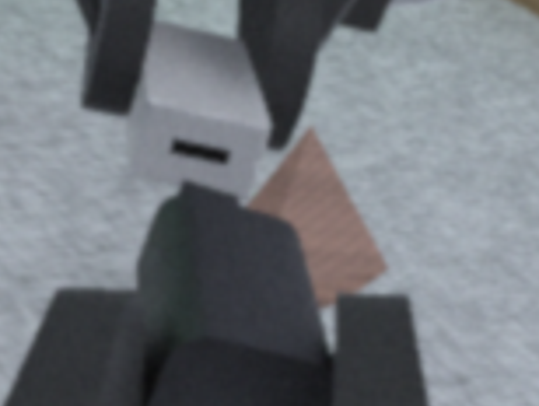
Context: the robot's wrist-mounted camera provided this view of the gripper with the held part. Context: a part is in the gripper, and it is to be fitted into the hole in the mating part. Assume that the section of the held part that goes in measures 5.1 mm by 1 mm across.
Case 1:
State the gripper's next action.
Swing the part's tail end 3 degrees closer to the camera, pivoting on its tip. Roll it 5 degrees counterclockwise, as seen from its tail end. Then push it straight in.
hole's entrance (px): (200, 151)
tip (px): (208, 192)
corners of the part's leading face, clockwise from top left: (182, 178), (237, 195), (233, 205), (178, 189)
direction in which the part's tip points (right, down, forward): [-0.14, -0.49, 0.86]
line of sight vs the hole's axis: 20 degrees
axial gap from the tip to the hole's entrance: 10 mm
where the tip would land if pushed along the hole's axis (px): (200, 151)
